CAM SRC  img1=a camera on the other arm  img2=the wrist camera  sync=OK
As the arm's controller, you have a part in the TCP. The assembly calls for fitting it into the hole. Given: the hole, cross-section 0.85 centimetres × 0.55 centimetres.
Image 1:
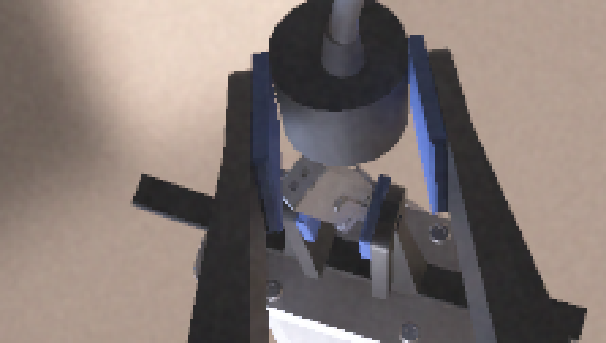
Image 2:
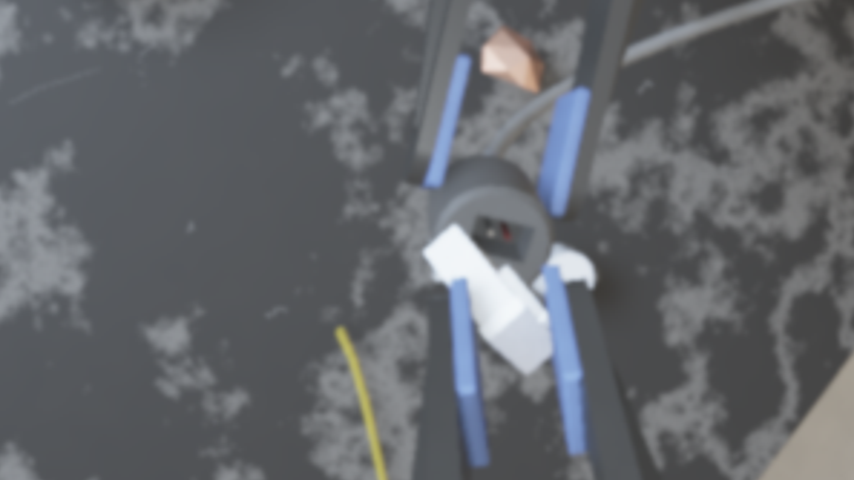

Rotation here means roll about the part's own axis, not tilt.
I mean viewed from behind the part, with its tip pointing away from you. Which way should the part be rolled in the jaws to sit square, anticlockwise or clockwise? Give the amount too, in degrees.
26° clockwise
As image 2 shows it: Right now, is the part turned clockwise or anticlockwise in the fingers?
Anticlockwise
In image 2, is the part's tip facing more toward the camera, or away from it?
Away
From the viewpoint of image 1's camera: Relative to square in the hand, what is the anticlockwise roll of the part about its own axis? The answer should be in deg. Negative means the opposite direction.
-26
